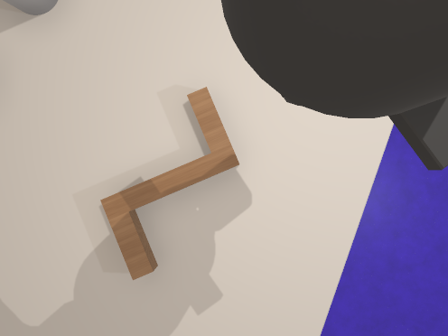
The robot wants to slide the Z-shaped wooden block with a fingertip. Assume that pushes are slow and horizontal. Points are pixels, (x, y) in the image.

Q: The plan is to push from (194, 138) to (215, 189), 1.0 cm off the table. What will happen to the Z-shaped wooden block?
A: It slides, and turns clockwise by about 25° (seen from above).
